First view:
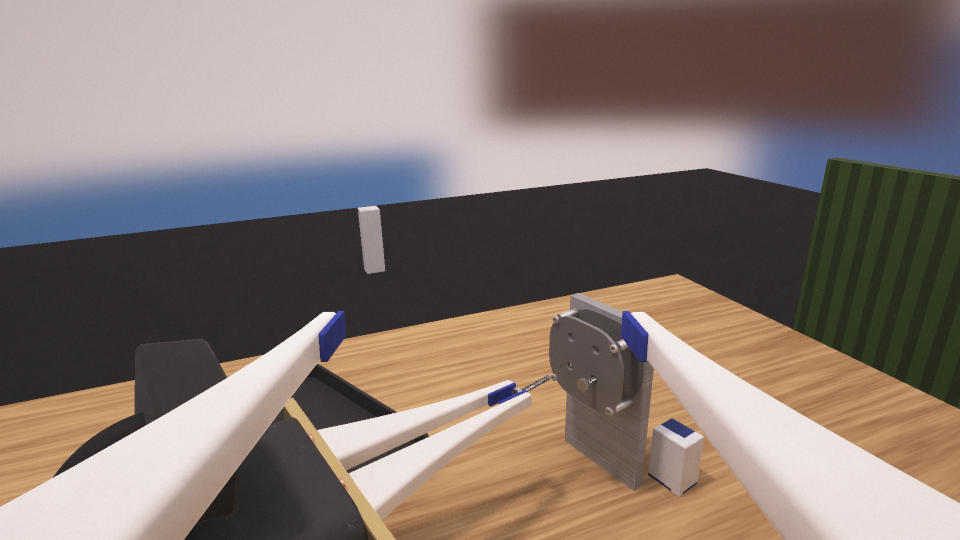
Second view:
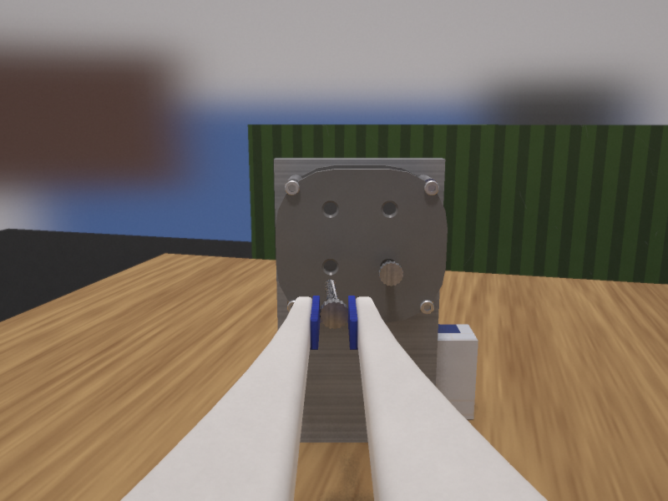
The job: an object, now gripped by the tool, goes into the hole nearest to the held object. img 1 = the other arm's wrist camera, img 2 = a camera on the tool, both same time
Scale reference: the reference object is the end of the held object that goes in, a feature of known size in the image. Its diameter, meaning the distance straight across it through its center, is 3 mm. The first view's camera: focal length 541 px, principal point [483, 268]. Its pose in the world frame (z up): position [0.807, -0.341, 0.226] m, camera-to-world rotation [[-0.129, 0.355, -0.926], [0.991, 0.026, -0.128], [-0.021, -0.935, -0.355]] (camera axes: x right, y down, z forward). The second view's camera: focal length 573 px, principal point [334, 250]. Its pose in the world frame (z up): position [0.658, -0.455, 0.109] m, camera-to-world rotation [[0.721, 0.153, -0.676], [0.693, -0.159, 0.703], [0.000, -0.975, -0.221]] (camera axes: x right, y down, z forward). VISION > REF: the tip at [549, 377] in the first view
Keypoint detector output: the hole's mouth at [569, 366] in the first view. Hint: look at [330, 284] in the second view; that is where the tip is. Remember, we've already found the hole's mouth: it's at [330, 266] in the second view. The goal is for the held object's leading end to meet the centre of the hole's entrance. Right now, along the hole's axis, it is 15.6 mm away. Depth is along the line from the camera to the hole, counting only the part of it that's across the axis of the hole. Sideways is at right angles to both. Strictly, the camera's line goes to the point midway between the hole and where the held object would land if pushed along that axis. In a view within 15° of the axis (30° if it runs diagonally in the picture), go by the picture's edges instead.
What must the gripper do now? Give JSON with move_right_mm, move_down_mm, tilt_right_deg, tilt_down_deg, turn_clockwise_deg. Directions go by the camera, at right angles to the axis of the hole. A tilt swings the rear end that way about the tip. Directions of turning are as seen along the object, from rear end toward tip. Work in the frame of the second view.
{"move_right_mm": 0.0, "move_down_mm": -1.1, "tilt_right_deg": -3, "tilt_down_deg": -2, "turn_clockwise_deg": 0}
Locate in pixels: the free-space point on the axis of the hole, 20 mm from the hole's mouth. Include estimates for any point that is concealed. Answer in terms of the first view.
[543, 378]
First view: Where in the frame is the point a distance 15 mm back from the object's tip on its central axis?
[529, 387]
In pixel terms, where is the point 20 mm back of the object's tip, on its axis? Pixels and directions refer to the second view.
[333, 308]
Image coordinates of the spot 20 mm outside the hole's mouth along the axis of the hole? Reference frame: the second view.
[330, 284]
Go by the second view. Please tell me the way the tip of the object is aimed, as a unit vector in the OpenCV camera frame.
[-0.05, -0.25, 0.97]
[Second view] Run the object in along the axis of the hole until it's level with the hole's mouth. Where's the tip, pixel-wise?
[330, 270]
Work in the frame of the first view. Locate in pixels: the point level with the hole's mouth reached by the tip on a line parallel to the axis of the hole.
[569, 367]
